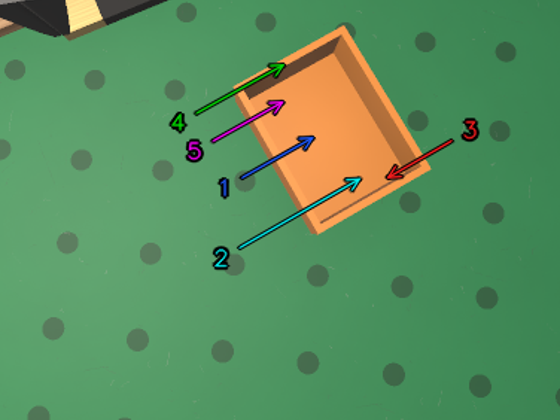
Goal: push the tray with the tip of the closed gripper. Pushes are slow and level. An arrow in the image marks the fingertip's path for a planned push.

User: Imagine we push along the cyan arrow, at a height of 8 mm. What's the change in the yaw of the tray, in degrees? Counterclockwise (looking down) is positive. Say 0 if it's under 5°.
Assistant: 38
